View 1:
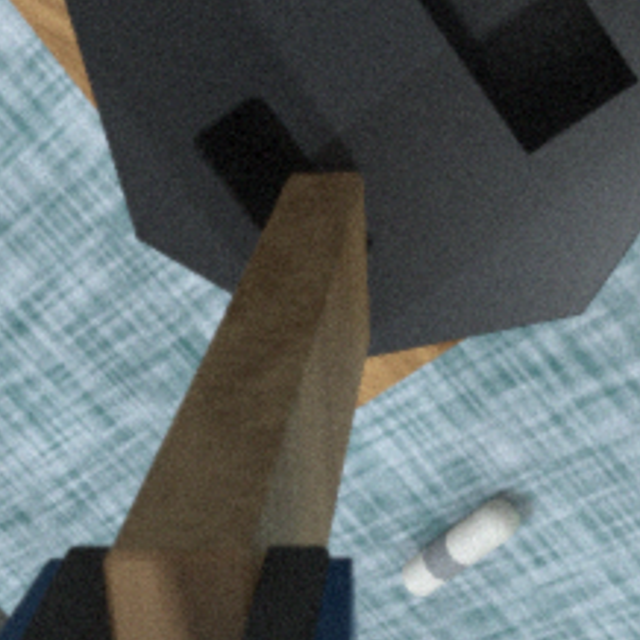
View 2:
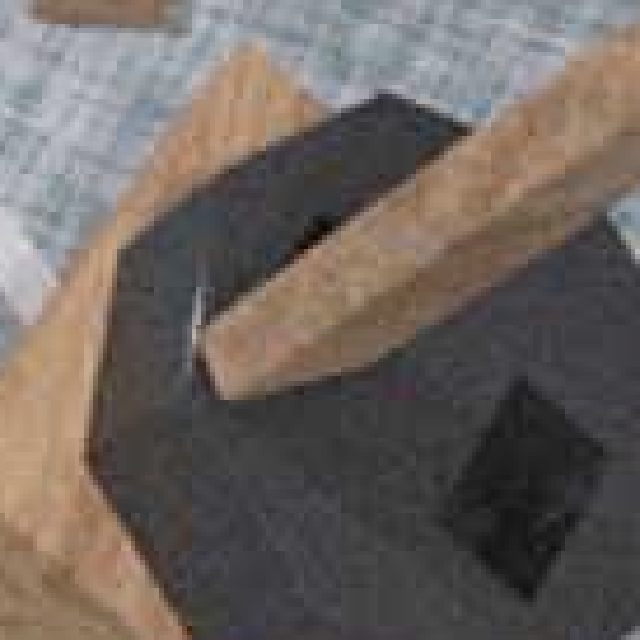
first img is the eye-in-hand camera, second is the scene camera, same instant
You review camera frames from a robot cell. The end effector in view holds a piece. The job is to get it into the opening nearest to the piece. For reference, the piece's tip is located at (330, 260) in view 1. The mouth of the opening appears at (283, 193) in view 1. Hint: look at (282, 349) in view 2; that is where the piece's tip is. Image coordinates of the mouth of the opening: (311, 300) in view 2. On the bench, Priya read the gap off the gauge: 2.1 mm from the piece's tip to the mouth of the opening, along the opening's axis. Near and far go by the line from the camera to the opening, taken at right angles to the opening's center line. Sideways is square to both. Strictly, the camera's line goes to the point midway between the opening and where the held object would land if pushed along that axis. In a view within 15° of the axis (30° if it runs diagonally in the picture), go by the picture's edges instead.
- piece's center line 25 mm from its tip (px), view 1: (314, 310)
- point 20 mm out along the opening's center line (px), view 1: (268, 228)
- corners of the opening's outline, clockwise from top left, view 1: (191, 140), (258, 92), (373, 246), (308, 290)
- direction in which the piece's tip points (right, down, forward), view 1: [0.03, -0.33, 0.94]
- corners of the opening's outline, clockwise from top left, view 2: (323, 210), (383, 263), (300, 392), (237, 337)
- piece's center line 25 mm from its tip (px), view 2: (368, 291)
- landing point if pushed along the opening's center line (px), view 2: (275, 354)
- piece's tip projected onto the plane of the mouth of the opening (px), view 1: (331, 257)
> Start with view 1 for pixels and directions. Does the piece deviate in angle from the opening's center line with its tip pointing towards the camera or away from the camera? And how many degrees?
0°
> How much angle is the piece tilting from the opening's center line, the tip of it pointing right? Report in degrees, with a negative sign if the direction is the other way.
0
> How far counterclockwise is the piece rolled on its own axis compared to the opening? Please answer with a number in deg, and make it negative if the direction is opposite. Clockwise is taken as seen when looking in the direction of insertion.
-34
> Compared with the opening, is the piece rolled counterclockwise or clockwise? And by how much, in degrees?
clockwise, 34°
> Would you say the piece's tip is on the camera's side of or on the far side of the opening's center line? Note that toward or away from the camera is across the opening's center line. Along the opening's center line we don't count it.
far side
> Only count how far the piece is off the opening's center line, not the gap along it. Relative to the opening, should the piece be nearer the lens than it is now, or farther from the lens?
Nearer
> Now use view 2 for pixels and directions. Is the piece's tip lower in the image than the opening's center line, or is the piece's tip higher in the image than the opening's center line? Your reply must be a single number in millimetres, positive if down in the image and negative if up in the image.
4
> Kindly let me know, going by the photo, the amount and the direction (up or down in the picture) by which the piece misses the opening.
Down, 4 mm
